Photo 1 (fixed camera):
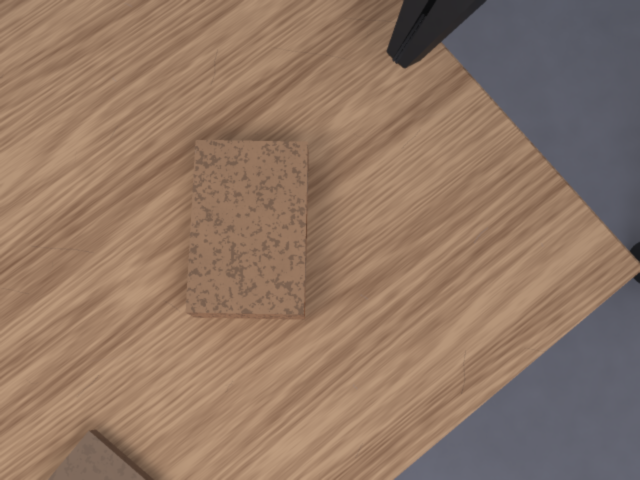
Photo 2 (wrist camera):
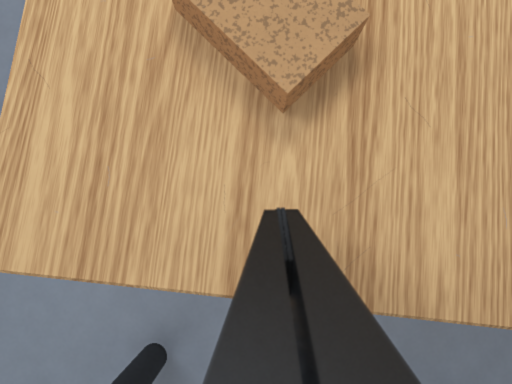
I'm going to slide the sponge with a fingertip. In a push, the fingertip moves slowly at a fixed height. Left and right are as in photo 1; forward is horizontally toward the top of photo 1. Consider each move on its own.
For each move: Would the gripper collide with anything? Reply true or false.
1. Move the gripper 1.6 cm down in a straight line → false
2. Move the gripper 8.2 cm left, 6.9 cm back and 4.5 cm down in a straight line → true
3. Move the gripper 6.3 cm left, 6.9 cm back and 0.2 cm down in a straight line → false
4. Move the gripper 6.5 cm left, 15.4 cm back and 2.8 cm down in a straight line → true
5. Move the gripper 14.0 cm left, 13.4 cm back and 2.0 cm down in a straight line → true
